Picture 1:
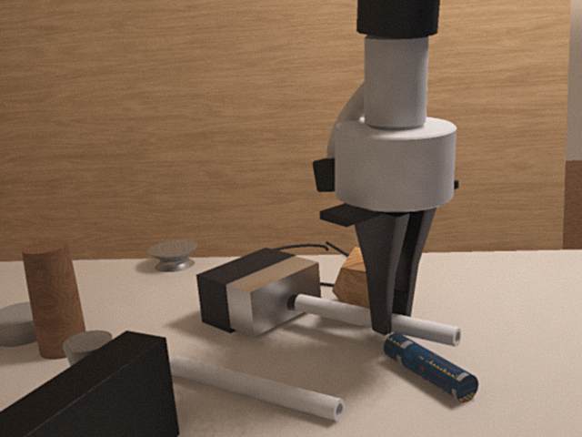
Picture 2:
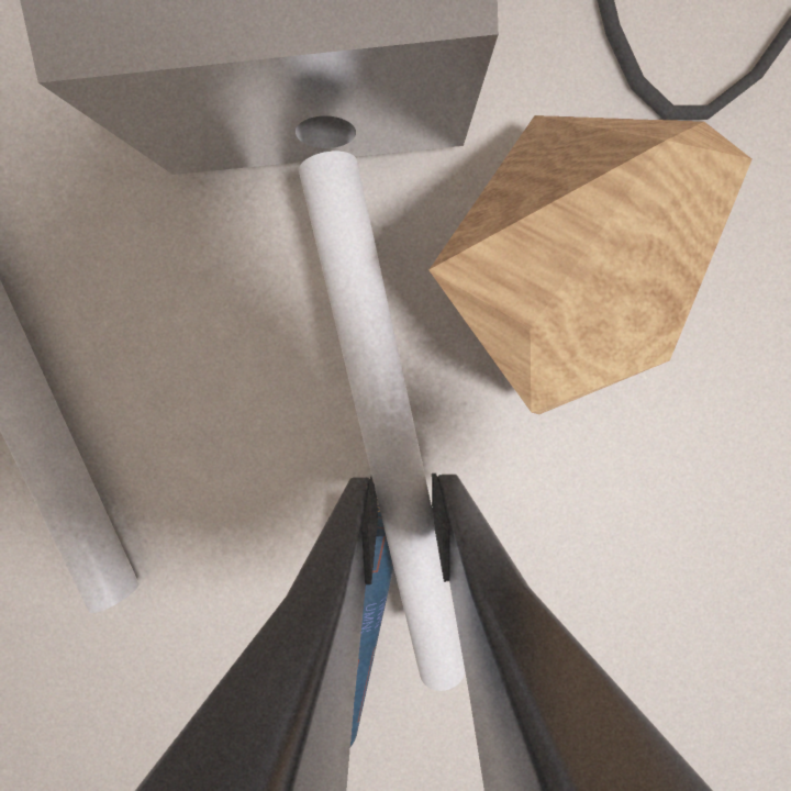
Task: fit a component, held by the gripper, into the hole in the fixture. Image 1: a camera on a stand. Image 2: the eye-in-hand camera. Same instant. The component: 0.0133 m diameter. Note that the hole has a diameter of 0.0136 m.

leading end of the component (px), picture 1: (299, 302)
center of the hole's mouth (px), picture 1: (292, 302)
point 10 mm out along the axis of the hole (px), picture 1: (301, 305)
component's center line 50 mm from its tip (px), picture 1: (353, 314)
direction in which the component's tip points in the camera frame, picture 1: [-0.79, -0.10, 0.60]
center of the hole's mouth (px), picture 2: (326, 133)
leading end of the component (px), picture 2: (328, 167)
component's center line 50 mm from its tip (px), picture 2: (377, 382)
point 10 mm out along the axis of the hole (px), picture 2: (331, 180)
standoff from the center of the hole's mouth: 7.9 mm
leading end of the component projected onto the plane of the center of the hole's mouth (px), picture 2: (324, 128)
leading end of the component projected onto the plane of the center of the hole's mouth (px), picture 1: (292, 300)

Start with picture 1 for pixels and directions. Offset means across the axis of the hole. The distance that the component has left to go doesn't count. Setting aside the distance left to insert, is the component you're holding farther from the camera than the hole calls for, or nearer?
Nearer

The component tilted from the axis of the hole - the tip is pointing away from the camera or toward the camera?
toward

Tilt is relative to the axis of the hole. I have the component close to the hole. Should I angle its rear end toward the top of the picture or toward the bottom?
Bottom

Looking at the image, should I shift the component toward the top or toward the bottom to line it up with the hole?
Shift it toward the bottom of the image.

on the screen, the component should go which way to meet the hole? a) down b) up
a

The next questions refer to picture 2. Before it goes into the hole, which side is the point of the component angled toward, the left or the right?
It's angled toward the left.

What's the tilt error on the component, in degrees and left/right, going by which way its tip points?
7° left
